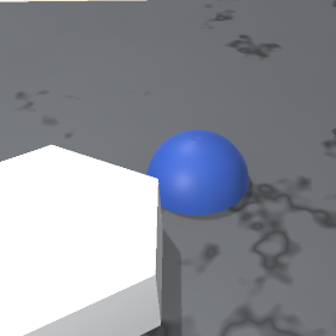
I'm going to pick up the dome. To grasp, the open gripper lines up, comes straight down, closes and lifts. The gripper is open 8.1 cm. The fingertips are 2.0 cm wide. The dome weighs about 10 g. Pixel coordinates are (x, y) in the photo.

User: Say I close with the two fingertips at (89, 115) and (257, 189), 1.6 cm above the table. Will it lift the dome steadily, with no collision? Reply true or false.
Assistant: false
